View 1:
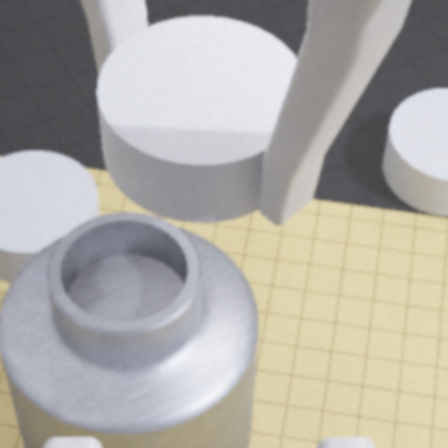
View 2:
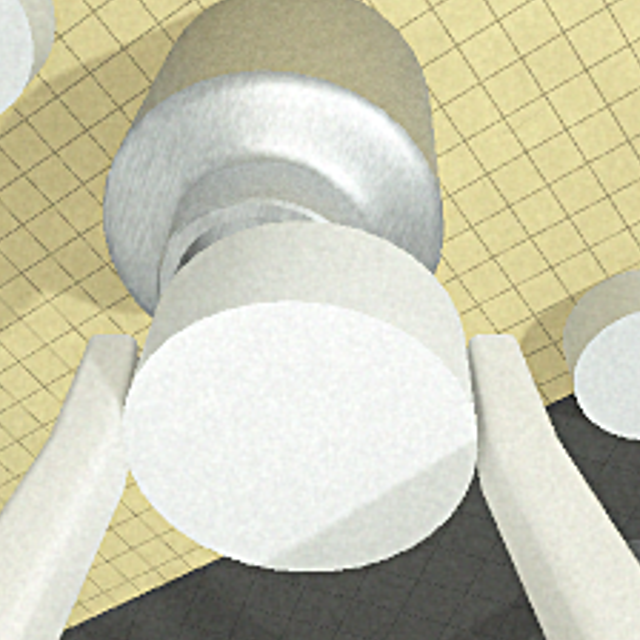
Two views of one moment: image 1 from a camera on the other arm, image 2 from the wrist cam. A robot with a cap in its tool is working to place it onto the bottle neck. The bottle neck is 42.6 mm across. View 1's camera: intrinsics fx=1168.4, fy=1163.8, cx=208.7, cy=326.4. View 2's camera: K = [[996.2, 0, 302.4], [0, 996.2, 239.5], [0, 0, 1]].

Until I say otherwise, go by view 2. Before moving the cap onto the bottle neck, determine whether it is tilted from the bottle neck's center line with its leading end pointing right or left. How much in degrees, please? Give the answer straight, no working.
0°
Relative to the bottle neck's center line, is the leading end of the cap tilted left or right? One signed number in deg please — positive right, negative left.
0
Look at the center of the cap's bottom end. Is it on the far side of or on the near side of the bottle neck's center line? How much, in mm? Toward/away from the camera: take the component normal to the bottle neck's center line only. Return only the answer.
19.3 mm to the near side
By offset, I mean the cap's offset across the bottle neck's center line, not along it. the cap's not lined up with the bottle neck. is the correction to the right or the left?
to the left
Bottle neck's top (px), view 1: (124, 269)
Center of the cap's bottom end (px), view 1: (202, 148)
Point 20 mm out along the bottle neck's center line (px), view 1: (120, 222)
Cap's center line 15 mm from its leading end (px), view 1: (202, 104)
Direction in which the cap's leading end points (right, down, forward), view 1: [-0.01, 0.56, 0.83]
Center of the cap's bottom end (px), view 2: (307, 356)
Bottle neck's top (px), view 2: (260, 293)
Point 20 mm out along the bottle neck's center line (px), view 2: (249, 353)
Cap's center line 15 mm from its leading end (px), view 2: (300, 421)
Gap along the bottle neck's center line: 43.9 mm
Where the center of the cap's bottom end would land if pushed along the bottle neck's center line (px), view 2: (321, 217)
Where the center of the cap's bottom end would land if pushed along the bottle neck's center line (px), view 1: (201, 258)
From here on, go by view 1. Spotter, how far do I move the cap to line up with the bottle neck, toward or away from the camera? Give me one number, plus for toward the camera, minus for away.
+2.8 mm
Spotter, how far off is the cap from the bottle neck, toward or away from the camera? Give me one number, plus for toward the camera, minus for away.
-2.8 mm
